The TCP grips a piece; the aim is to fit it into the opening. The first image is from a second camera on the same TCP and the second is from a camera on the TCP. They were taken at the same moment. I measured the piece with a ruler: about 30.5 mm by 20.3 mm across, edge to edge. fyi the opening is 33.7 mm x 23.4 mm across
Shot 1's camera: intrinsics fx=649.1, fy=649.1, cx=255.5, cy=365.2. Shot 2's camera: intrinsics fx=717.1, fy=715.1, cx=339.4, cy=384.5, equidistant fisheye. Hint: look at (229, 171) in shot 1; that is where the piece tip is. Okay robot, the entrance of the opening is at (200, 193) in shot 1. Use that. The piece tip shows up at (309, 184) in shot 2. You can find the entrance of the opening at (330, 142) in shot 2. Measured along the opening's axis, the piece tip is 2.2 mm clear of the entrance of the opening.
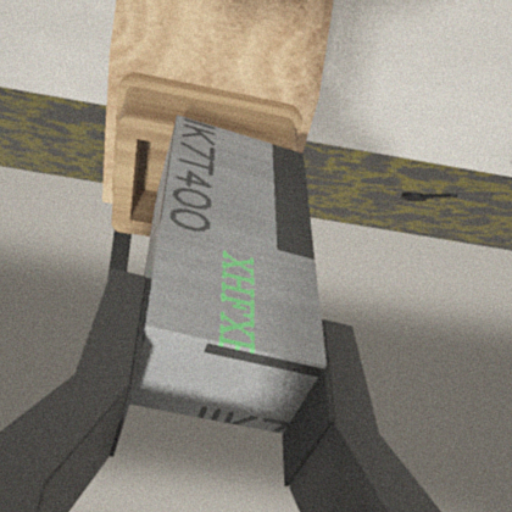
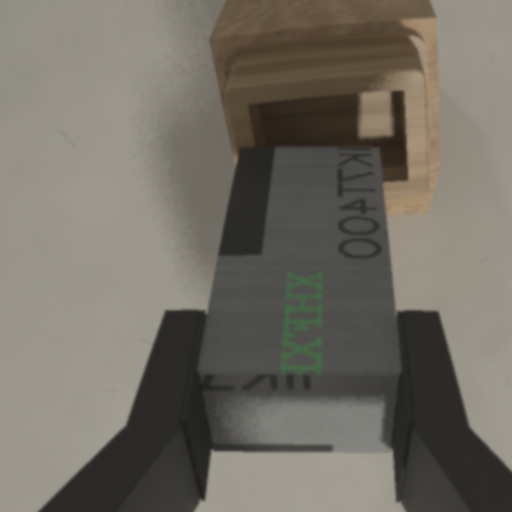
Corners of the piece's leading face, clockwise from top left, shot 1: (176, 114), (303, 152), (274, 220), (157, 188)
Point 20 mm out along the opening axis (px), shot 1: (196, 242)
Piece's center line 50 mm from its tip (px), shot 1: (224, 314)
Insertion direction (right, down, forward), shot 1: [-0.01, -0.75, 0.67]
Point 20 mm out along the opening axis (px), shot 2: (330, 190)
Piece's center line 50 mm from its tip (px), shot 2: (303, 337)
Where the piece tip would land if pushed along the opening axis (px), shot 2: (309, 179)
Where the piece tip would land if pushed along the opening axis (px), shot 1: (229, 166)
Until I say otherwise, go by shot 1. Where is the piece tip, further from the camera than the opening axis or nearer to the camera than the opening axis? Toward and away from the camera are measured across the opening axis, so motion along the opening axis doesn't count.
Nearer
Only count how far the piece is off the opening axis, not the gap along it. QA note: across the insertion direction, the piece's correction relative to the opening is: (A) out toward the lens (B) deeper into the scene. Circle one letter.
B
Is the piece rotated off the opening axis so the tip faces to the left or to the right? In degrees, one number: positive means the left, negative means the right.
0
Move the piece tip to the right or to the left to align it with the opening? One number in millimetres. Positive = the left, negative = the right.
7
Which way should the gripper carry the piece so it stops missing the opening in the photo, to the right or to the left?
It should carry it to the left.
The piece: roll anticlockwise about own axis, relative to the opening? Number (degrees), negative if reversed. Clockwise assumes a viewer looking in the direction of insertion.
-6
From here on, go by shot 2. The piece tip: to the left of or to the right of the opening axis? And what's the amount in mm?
Left, 4 mm
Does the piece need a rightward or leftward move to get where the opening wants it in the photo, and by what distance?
Rightward, 4 mm
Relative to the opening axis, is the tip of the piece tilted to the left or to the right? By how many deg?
0°
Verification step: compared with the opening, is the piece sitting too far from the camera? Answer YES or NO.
YES
